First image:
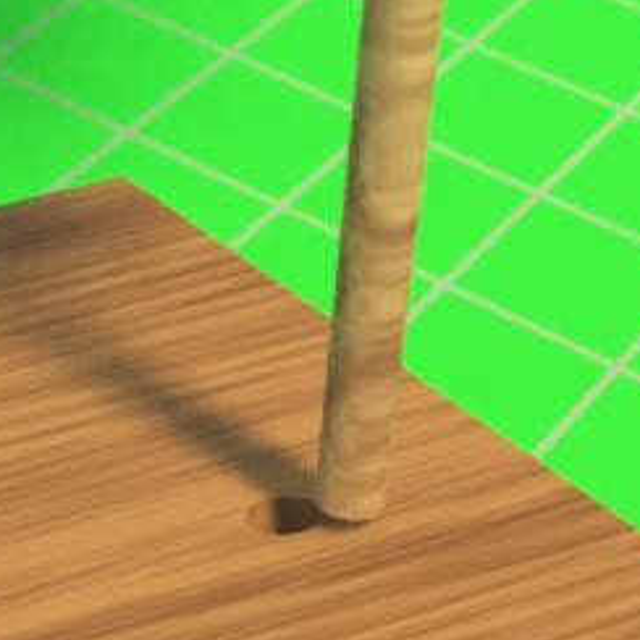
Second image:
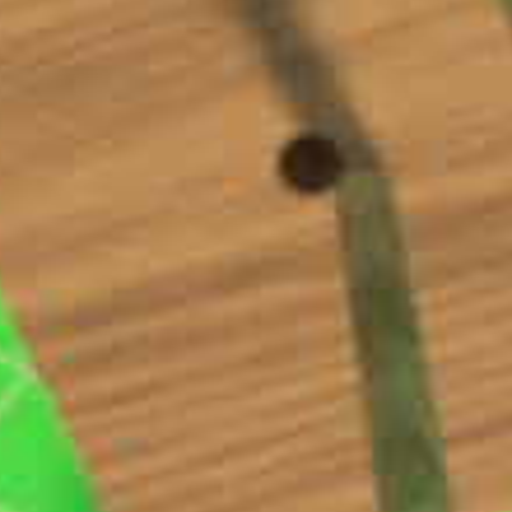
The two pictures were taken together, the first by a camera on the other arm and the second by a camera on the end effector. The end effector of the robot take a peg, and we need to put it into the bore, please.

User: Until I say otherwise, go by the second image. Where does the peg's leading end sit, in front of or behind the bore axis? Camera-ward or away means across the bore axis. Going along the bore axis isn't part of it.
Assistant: Behind
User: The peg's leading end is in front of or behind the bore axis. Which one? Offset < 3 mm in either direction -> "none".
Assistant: none
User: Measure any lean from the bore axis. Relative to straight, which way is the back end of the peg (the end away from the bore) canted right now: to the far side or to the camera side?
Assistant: Far side
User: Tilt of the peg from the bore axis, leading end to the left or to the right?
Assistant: Left
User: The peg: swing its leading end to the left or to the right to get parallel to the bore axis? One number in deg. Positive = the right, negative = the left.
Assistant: 5
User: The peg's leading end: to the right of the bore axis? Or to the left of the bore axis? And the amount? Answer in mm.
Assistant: Right, 3.6 mm
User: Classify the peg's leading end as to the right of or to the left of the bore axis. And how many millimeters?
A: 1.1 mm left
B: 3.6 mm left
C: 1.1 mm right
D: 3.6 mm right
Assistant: D
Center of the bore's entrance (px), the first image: [284, 515]
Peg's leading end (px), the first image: [350, 498]
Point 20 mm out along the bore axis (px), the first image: [268, 188]
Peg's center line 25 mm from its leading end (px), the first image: [392, 104]
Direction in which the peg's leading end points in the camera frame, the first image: [-0.03, 0.82, 0.57]
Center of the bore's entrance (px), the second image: [309, 164]
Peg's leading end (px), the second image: [363, 194]
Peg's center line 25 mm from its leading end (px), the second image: [406, 451]
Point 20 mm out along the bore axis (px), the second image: [302, 311]
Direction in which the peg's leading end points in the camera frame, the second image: [-0.10, -0.45, 0.89]
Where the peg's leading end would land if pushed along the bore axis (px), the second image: [363, 185]
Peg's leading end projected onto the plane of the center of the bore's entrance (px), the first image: [350, 521]
